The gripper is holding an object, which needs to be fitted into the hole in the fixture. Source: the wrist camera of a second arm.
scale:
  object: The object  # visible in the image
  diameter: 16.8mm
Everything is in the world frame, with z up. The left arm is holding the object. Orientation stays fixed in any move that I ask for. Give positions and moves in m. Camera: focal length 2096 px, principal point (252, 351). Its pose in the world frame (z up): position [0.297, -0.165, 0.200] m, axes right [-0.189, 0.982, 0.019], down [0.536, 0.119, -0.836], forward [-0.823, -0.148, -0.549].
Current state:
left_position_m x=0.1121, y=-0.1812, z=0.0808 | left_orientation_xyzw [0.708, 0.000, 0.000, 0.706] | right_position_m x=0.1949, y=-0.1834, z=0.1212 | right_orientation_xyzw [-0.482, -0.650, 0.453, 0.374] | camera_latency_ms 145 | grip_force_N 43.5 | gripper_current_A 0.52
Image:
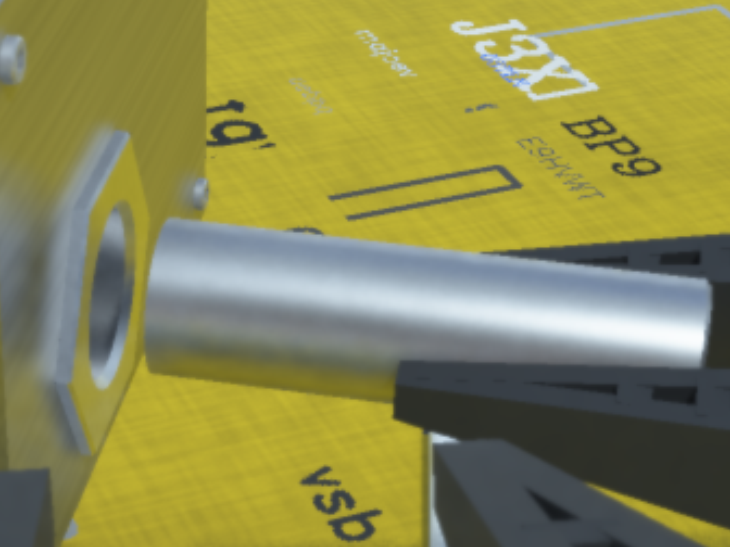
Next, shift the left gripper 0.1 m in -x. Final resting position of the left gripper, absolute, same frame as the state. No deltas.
x=0.0121, y=-0.1812, z=0.0808
